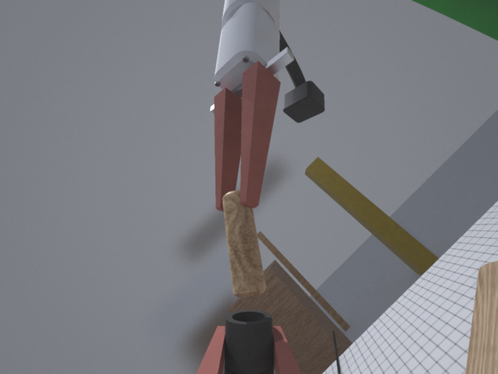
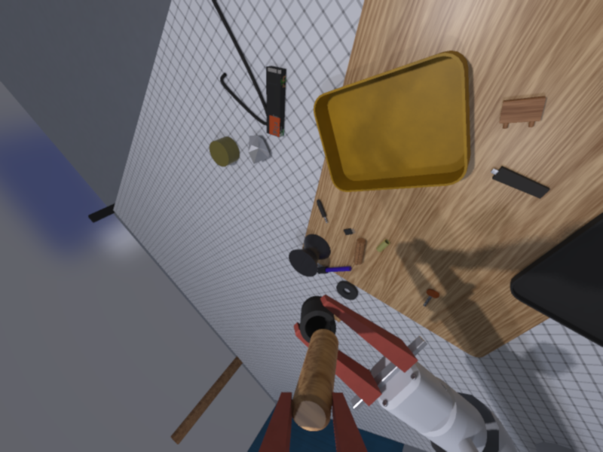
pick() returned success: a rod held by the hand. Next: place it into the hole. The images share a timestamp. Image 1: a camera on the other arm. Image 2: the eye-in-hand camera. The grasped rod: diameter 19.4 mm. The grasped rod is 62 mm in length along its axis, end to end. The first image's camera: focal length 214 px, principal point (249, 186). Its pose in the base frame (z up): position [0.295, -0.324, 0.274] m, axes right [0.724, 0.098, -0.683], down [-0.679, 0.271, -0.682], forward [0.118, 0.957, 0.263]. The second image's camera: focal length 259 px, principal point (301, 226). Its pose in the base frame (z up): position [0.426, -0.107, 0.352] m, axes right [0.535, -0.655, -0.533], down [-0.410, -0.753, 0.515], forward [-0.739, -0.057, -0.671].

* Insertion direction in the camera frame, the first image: [0.01, 0.96, -0.27]
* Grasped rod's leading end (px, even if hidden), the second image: (324, 340)
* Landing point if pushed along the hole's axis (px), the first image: (250, 319)
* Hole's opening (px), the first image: (248, 316)

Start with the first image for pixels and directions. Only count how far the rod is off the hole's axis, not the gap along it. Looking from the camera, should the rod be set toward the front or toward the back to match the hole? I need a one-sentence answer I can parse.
It should be set toward the back.

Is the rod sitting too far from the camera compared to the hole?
No
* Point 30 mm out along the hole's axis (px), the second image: (319, 351)
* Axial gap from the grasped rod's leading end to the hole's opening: 12.5 mm
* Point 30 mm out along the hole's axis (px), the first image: (248, 262)
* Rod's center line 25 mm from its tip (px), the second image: (320, 363)
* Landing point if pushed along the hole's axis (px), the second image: (323, 331)
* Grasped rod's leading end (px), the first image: (250, 294)
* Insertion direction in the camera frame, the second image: [0.03, -0.10, 0.99]

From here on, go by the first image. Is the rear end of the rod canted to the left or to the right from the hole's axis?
Left
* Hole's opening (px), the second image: (318, 328)
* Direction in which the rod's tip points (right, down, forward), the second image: [0.20, -0.13, 0.97]

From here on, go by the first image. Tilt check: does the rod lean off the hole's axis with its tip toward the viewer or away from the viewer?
Toward

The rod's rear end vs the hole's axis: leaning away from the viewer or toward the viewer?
Away

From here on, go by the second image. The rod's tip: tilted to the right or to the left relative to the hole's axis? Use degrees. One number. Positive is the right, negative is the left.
+10

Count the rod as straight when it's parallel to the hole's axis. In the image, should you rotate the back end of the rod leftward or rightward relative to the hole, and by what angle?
Rightward, 10°
